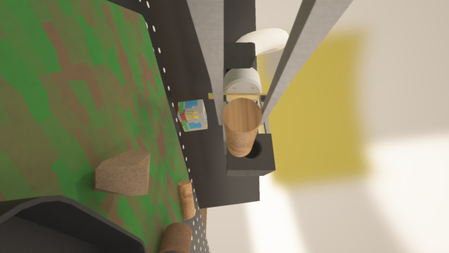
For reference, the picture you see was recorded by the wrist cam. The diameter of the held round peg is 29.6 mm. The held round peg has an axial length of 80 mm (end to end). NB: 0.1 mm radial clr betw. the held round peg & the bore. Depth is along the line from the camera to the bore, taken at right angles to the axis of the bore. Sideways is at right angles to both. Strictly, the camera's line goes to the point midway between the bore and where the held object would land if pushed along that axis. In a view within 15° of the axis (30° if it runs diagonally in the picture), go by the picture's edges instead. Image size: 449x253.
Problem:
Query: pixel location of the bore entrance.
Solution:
[250, 147]

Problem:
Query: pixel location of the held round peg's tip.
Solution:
[239, 144]

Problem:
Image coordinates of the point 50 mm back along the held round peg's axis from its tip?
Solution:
[240, 129]

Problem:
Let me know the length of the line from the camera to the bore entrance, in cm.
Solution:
22.9 cm

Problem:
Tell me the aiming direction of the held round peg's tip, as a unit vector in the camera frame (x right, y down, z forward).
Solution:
[0.06, 0.39, 0.92]

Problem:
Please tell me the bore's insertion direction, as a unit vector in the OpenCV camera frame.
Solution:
[-0.01, 0.39, 0.92]

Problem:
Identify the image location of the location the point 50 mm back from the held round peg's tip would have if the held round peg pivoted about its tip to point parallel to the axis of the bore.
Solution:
[244, 129]

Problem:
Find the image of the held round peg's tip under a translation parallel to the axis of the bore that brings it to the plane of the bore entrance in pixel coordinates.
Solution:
[237, 151]

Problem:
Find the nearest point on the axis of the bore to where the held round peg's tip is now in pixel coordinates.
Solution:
[253, 140]

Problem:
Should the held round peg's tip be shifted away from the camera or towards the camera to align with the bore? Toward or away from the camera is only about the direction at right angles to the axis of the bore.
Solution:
away

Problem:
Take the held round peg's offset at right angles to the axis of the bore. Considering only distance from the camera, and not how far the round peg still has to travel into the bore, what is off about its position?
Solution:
It is too close to the camera

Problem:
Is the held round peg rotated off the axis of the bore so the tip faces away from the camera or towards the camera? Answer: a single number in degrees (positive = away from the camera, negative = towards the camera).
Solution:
1.9

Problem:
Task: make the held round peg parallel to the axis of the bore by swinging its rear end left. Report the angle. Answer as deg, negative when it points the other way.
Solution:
-3.4
